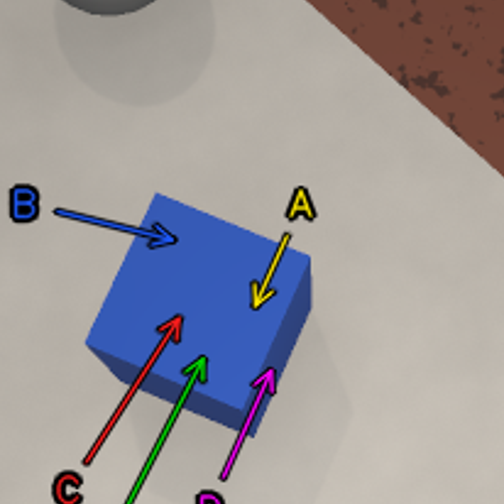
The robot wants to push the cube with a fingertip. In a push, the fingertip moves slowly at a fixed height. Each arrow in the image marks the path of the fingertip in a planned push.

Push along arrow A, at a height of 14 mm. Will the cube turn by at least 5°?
Yes
